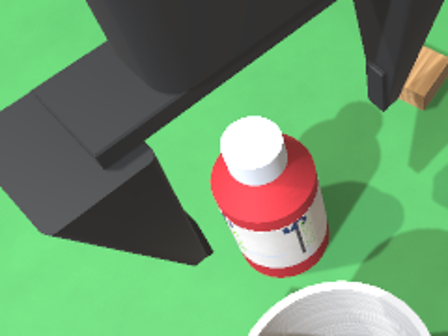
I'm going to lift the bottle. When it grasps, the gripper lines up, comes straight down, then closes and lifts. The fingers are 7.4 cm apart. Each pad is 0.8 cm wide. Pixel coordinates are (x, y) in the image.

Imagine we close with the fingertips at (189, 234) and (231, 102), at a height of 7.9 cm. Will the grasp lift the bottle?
No.
